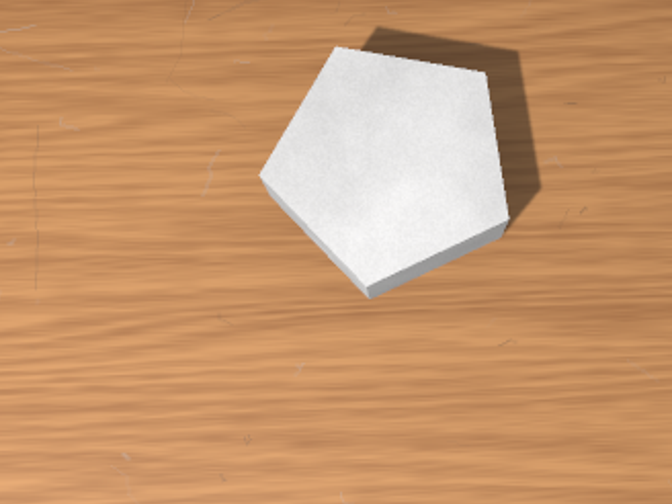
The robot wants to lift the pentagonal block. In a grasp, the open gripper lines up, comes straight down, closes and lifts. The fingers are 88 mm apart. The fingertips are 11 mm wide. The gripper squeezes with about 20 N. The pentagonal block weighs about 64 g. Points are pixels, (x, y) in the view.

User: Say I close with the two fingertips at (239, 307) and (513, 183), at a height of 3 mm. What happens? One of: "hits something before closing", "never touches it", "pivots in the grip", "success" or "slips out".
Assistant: success
